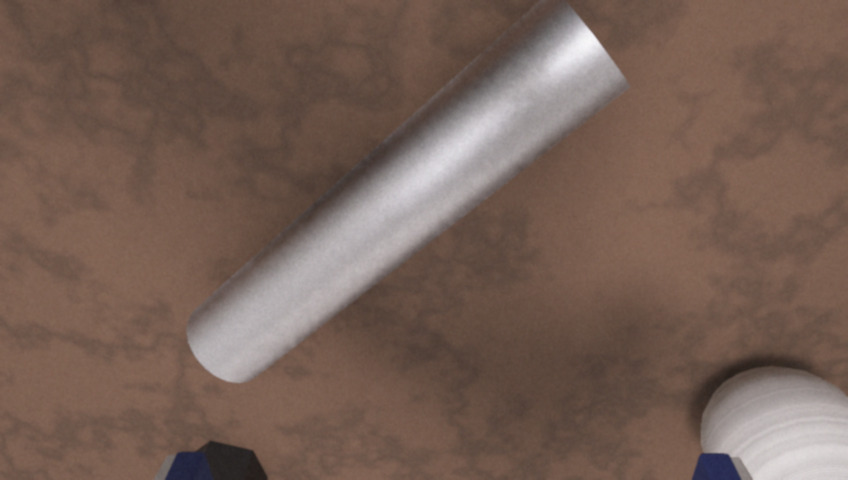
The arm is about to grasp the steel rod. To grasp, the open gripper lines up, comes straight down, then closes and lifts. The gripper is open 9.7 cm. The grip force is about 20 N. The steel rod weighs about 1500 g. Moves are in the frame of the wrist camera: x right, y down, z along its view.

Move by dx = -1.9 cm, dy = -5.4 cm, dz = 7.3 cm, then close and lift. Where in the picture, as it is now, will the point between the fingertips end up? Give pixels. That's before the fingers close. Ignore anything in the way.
(382, 221)

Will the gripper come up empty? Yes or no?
Yes
